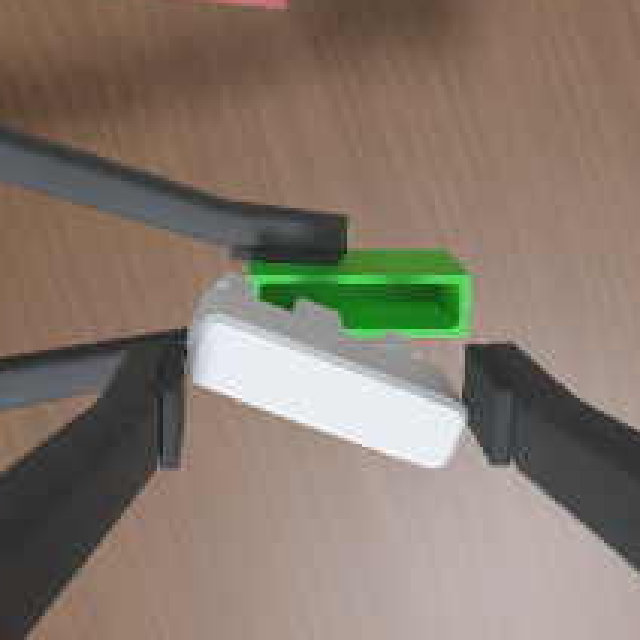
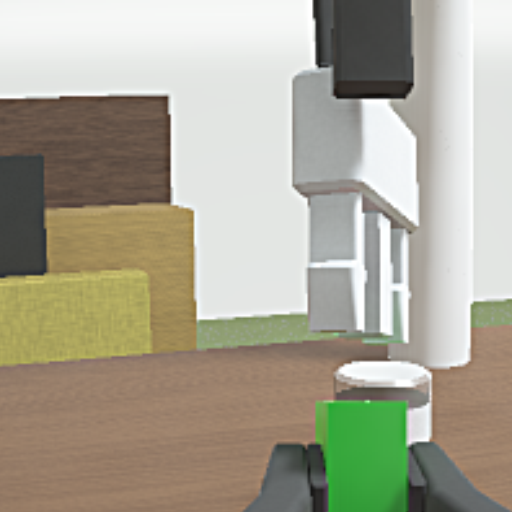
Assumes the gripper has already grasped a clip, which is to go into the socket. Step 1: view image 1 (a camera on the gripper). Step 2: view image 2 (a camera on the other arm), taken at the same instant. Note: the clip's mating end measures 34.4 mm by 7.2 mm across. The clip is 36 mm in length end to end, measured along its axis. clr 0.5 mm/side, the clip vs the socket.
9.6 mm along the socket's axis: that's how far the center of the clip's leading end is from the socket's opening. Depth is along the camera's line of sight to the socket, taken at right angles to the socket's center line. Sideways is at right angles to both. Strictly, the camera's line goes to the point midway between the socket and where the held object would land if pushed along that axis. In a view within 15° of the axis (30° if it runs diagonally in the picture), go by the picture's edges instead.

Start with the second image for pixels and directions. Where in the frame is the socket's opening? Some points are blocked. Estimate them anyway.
[355, 402]
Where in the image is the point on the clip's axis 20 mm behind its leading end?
[362, 206]
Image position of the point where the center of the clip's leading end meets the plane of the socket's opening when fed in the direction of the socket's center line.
[363, 402]
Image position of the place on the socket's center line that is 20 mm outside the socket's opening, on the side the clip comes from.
[354, 277]
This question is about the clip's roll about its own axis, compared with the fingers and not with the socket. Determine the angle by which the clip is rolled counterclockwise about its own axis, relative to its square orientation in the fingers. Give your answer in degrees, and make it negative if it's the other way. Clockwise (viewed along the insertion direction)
-21
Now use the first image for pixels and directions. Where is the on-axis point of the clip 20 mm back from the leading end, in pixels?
[319, 359]
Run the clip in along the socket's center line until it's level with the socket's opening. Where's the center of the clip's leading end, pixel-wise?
[306, 308]
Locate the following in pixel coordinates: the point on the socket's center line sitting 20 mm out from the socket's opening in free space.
[374, 338]
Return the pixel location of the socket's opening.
[359, 306]
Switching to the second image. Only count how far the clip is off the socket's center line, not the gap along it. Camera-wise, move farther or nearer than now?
Farther
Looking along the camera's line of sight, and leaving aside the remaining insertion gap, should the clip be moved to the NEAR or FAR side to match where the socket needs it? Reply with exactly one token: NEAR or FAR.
FAR
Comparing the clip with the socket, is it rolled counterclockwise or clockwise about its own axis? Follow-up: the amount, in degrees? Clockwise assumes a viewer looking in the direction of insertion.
21 degrees clockwise
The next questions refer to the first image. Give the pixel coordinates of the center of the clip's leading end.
[310, 323]
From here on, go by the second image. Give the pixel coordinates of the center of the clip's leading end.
[363, 337]
